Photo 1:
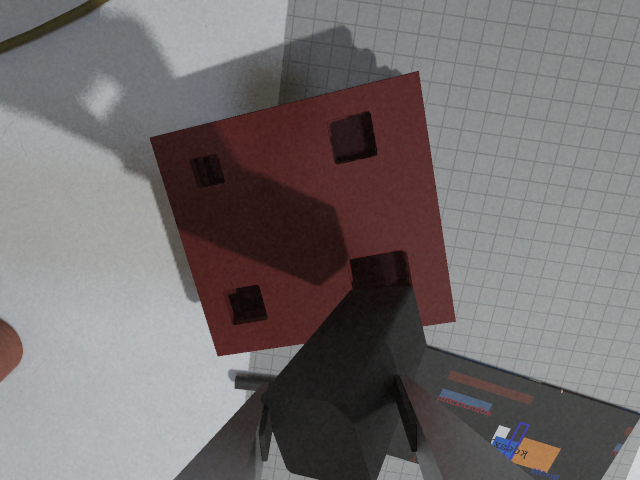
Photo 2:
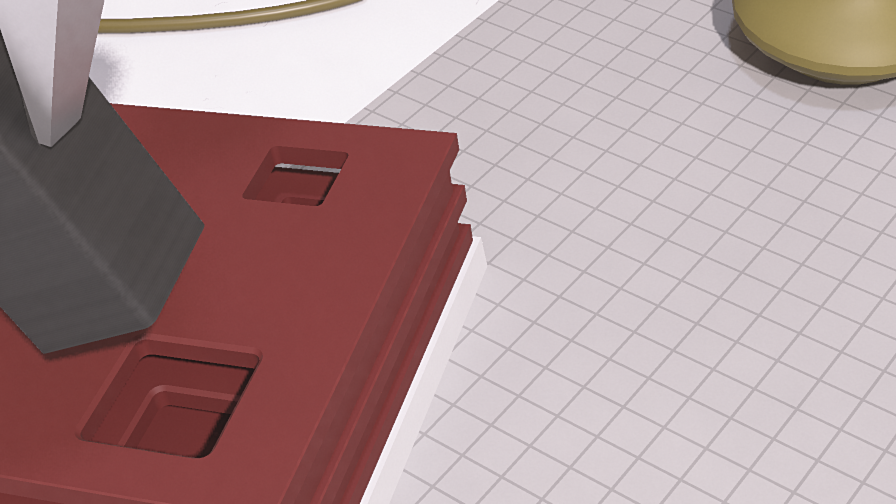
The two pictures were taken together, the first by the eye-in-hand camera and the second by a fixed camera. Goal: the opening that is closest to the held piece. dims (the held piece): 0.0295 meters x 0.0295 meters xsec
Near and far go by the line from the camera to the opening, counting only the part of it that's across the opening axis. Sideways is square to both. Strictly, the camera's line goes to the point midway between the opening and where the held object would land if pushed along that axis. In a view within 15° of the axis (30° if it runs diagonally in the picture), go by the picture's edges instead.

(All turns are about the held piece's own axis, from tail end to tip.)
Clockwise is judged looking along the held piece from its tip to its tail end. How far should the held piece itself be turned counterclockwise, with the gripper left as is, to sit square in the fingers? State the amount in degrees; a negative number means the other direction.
13
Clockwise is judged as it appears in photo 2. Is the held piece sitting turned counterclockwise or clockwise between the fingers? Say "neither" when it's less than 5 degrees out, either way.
Counterclockwise
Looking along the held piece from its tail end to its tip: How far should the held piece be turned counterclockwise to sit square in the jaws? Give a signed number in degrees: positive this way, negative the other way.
-13
